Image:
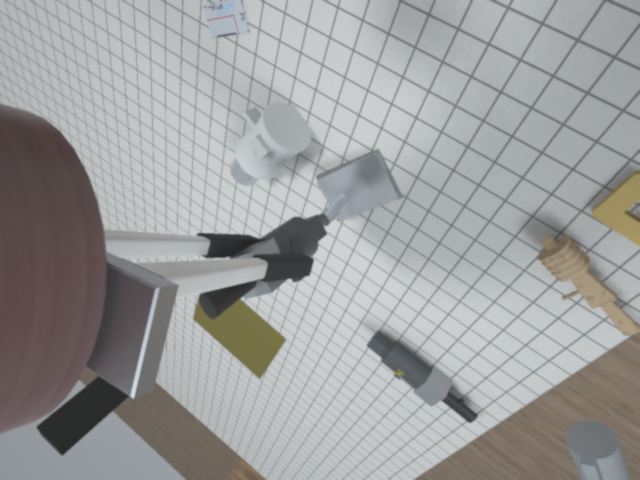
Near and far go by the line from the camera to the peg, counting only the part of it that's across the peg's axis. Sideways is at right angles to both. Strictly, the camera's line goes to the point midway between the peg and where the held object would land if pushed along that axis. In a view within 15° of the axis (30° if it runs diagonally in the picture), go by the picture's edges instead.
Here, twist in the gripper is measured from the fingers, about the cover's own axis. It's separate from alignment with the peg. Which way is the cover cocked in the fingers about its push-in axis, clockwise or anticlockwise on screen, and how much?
anticlockwise, 32°
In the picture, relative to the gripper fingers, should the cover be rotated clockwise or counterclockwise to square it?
It should be rotated clockwise.
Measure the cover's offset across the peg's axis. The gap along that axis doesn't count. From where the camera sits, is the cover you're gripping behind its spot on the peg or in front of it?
Behind
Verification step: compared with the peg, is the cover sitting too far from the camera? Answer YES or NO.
YES
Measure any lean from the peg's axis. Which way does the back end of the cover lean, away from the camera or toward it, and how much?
Toward the camera, 3 degrees.
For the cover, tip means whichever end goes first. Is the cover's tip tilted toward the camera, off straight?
No.
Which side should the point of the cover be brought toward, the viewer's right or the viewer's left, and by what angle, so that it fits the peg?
The viewer's left, 5°
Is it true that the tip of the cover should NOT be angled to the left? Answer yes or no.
no
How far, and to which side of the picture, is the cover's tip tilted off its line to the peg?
5° to the right
